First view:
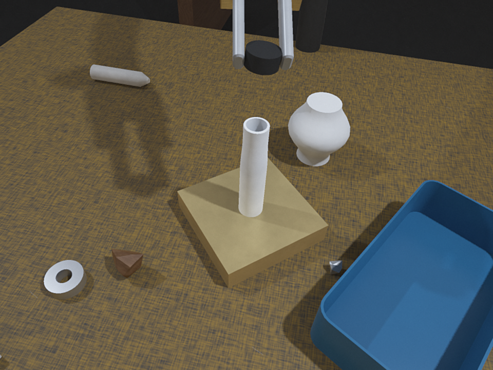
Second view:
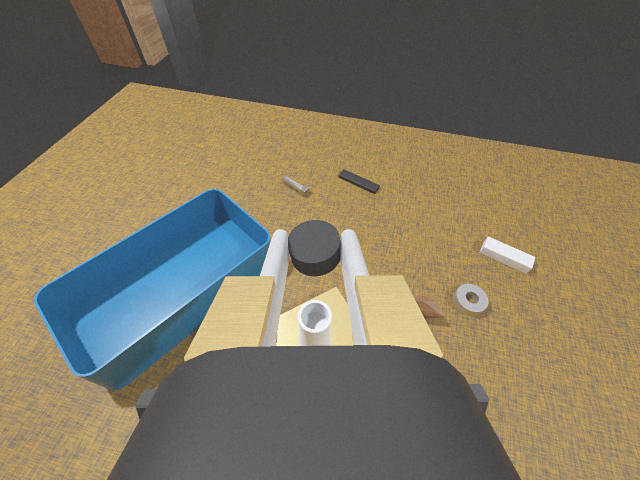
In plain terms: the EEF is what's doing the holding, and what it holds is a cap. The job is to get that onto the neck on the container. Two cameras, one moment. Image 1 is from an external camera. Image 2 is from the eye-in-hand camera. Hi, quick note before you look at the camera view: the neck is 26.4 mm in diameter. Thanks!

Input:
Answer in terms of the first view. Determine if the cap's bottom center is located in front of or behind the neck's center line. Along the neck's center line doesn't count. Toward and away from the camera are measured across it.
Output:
In front
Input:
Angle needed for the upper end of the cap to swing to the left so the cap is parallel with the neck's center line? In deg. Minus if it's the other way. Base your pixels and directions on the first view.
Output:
6
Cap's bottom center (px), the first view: [261, 65]
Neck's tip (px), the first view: [256, 124]
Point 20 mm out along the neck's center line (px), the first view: [257, 108]
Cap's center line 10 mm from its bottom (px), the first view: [263, 54]
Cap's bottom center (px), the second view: [316, 254]
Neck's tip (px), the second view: [314, 315]
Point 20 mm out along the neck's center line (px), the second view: [314, 304]
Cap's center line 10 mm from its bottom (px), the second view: [314, 245]
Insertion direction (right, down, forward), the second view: [-0.02, 0.60, 0.80]
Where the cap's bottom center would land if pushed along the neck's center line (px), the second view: [315, 304]
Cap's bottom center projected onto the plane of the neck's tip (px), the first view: [256, 130]
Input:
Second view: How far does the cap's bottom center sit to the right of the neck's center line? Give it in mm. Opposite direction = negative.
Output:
0.7
